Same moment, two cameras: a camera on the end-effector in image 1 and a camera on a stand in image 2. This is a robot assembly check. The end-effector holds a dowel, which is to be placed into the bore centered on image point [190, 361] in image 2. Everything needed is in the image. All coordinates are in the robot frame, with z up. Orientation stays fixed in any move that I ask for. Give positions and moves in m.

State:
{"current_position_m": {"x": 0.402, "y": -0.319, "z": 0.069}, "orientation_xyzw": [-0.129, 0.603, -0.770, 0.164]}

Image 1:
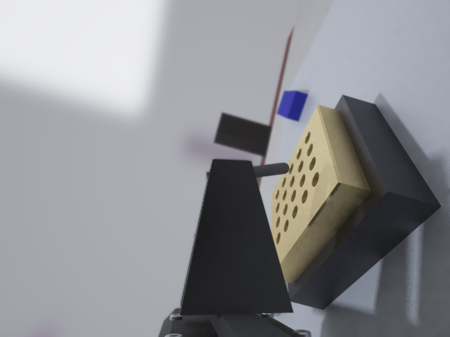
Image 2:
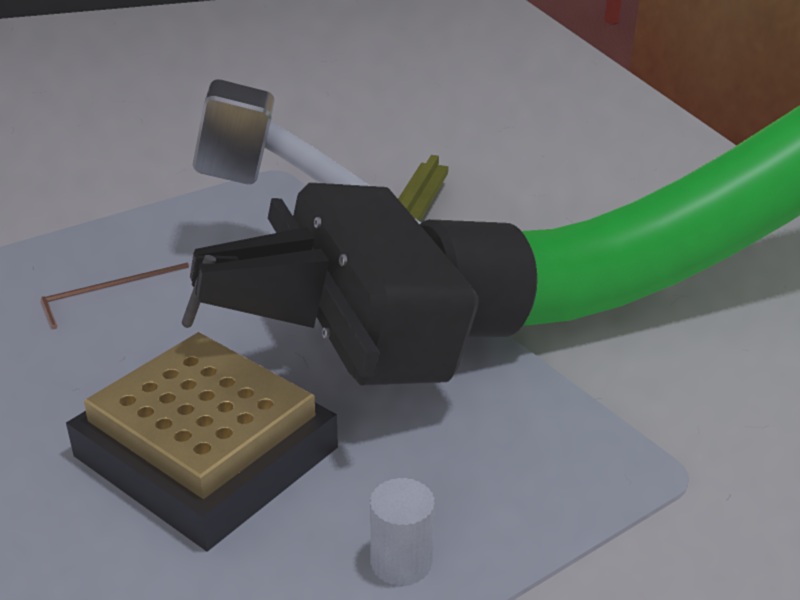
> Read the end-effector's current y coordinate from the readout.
-0.319
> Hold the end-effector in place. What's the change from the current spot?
{"x": 0.000, "y": 0.000, "z": 0.000}
